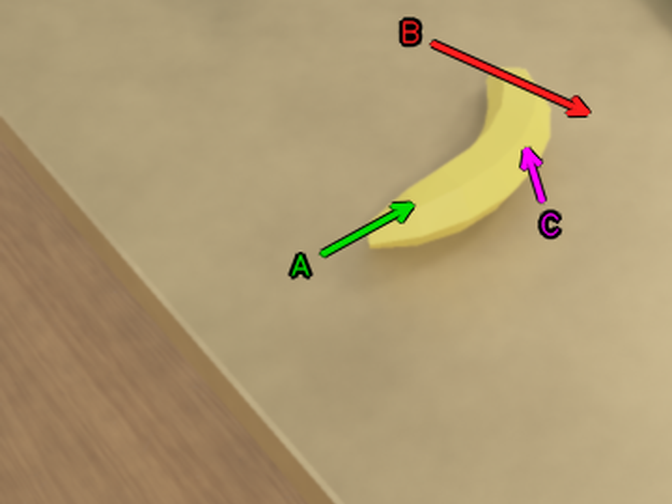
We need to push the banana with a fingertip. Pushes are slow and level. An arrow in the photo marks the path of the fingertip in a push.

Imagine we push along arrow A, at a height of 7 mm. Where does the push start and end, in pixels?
From [323, 253] to [410, 205]

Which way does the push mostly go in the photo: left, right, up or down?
right

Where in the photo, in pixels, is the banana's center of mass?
[488, 153]

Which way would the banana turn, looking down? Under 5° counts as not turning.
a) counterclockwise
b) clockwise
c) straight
c
